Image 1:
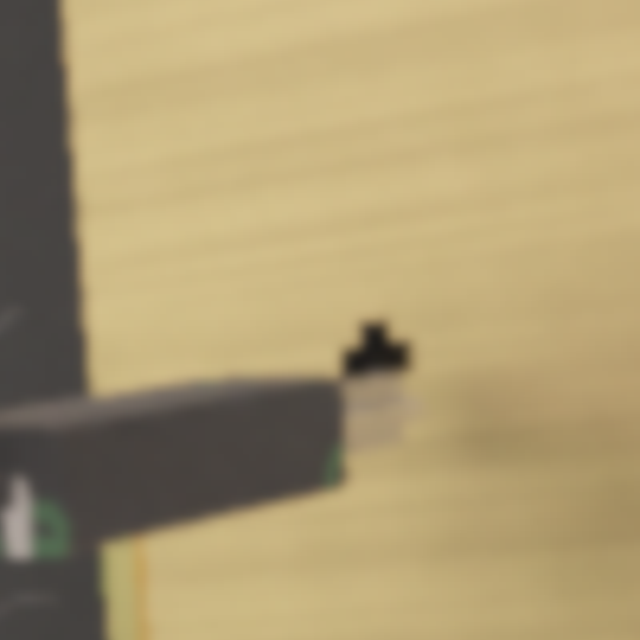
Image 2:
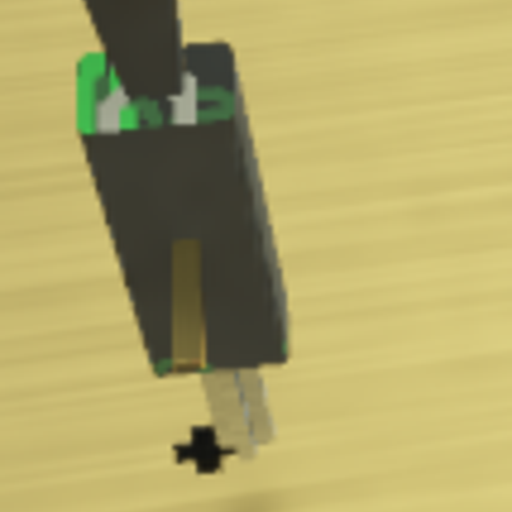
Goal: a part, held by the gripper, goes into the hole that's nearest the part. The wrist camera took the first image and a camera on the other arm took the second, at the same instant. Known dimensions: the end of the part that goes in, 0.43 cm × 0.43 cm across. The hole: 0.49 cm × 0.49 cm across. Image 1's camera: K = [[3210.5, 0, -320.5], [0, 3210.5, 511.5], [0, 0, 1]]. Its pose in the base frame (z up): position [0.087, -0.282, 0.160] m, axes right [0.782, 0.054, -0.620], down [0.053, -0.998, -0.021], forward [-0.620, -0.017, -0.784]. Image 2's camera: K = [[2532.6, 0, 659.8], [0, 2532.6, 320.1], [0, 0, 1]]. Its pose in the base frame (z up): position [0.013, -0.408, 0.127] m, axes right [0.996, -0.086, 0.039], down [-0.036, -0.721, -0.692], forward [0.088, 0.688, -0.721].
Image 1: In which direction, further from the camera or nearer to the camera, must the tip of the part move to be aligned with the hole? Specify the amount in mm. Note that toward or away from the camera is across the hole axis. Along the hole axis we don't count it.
further, 3.9 mm
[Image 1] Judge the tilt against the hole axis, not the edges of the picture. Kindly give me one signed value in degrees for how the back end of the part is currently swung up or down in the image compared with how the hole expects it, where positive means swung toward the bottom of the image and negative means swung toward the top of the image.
+9°
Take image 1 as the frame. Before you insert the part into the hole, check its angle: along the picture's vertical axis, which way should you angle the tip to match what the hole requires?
Down
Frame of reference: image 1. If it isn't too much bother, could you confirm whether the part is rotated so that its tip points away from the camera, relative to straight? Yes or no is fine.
No
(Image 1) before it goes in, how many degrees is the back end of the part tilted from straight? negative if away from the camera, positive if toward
-3°
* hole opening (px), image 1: [376, 359]
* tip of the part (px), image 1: [394, 407]
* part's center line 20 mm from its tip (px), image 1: [218, 443]
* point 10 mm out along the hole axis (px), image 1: [302, 350]
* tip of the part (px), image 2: [247, 439]
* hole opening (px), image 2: [206, 449]
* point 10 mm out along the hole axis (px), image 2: [194, 363]
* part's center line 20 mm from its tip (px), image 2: [208, 289]
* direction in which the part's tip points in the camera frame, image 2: [0.01, 0.57, 0.82]
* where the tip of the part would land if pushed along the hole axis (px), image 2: [252, 477]
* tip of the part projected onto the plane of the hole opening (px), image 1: [426, 411]
